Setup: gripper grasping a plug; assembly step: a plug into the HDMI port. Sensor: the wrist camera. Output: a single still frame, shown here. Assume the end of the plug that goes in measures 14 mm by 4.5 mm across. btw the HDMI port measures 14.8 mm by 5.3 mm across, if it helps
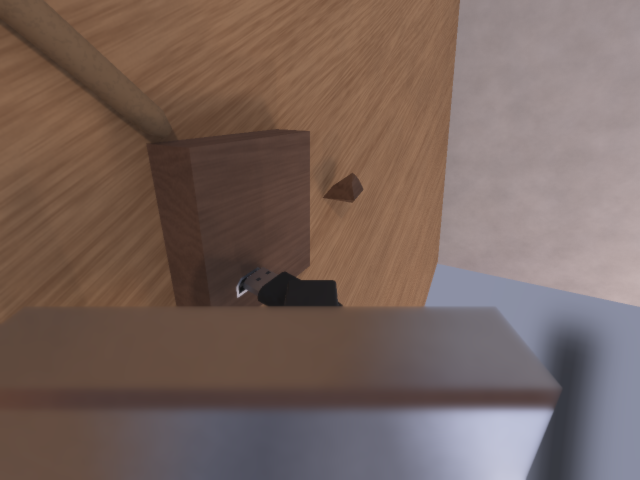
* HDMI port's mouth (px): [250, 280]
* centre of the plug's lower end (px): [254, 275]
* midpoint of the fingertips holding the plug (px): [312, 304]
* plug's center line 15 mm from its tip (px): [283, 292]
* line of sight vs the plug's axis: 62.1°
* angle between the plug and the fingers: 60.8°
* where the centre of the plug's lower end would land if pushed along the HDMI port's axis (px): [253, 275]

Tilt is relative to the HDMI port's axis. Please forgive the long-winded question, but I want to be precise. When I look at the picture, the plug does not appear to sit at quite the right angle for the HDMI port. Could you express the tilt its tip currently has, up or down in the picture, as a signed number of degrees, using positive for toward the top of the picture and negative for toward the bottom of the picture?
+11.3°

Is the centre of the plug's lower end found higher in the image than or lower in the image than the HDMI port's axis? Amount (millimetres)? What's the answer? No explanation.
higher, 2.4 mm

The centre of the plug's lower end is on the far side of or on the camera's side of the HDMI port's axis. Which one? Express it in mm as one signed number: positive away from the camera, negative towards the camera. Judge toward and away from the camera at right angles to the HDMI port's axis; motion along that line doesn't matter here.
0.8

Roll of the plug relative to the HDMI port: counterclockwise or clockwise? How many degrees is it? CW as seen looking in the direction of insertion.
counterclockwise, 1.4°

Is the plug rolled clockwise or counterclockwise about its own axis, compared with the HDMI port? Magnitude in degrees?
counterclockwise, 1.4°
